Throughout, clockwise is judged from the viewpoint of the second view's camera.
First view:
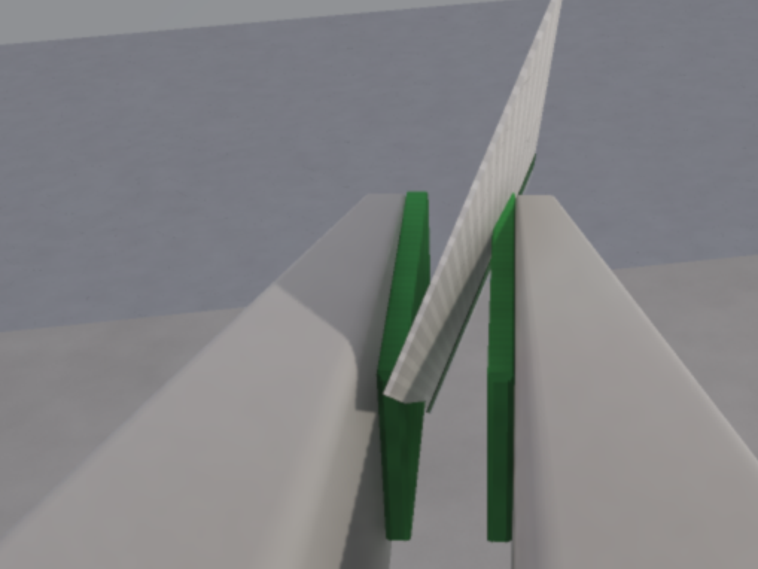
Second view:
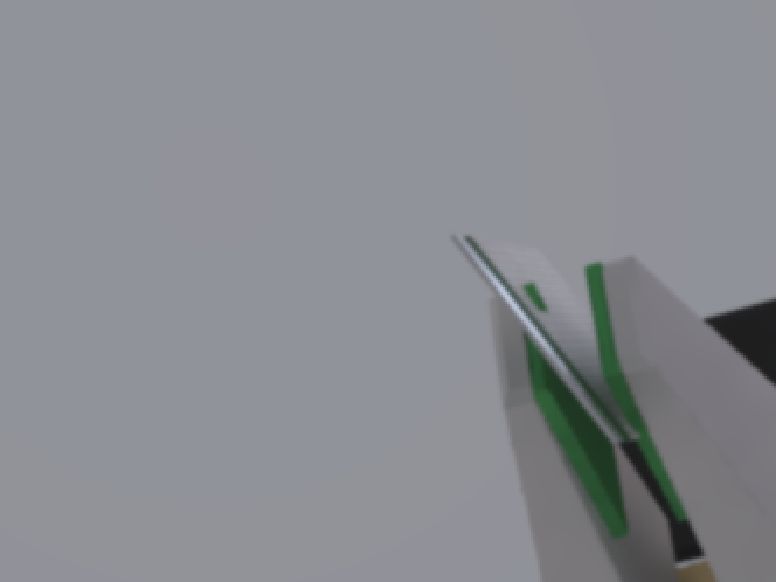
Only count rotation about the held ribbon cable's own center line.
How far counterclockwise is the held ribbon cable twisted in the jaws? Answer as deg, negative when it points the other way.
22

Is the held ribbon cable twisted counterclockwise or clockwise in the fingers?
Counterclockwise
